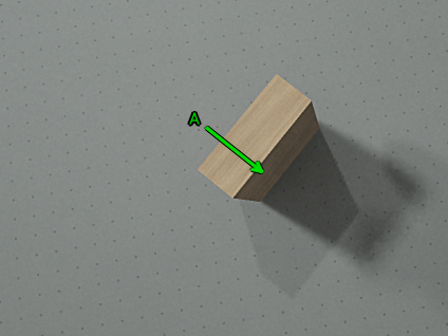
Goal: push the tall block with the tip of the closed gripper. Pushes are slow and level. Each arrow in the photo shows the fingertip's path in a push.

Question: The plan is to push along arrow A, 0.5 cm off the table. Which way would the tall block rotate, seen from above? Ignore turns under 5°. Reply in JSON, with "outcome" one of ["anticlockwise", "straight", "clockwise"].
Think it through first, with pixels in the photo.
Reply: The push goes from [206, 128] to [261, 171].
In the photo, it goes mostly right.
The center of mass is at [267, 145]. Projected to the push's height, it's at [275, 152].
The push's line passes below the center of mass.
Pushing right, below the center of mass, turns it counterclockwise.
Answer: {"outcome": "anticlockwise"}
